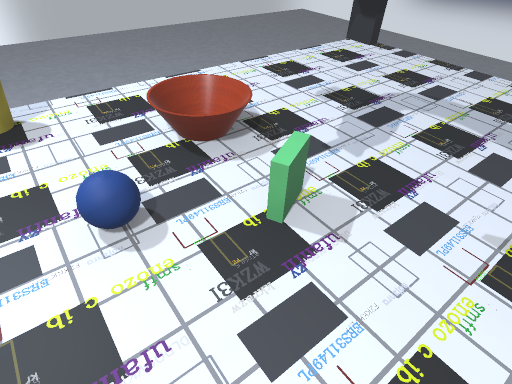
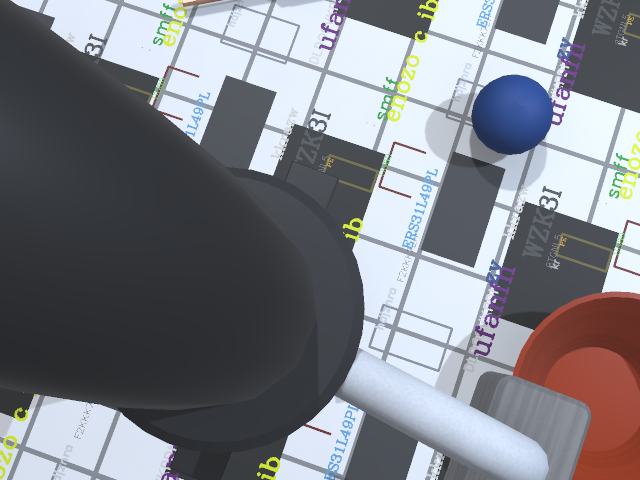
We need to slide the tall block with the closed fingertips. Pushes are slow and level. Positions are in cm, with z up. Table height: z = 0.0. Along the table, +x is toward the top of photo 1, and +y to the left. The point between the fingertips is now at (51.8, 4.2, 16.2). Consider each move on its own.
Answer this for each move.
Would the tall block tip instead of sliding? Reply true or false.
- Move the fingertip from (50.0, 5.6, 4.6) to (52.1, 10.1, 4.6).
true
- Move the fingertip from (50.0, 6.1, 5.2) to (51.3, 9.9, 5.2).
true
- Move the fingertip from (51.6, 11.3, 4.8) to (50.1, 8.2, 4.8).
true
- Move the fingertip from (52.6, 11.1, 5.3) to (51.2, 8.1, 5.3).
true
